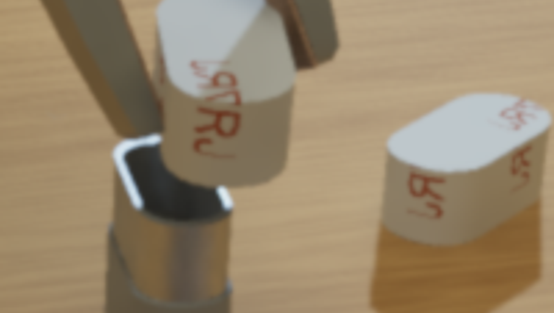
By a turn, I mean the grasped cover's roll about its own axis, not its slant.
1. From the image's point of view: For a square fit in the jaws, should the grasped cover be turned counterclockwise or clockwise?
counterclockwise
